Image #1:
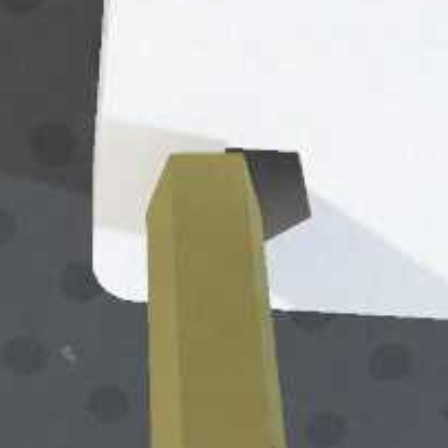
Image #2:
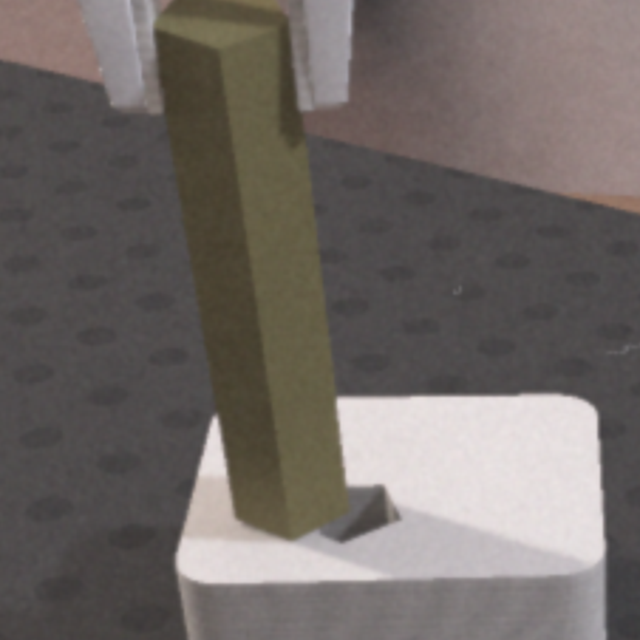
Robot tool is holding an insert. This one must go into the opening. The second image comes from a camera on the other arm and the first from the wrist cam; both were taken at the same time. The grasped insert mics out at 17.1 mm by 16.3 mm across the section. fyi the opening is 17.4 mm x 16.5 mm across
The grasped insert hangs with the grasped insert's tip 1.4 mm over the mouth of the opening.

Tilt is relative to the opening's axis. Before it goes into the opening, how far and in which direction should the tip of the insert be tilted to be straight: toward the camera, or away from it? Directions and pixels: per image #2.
8° toward the camera
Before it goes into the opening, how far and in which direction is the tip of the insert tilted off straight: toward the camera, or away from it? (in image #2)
8° away from the camera
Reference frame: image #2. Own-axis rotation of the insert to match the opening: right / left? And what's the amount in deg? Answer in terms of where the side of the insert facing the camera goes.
4 degrees left
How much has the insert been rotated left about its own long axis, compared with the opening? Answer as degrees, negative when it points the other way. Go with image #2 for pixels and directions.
-4
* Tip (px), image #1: (204, 195)
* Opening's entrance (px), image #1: (256, 196)
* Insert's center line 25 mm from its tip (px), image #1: (211, 300)
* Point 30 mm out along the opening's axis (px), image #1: (273, 297)
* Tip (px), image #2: (292, 503)
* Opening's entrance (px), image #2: (346, 510)
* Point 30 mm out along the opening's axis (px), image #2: (328, 338)
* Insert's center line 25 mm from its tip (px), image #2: (273, 372)
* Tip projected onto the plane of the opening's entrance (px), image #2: (293, 511)
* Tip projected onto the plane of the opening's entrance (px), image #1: (203, 191)
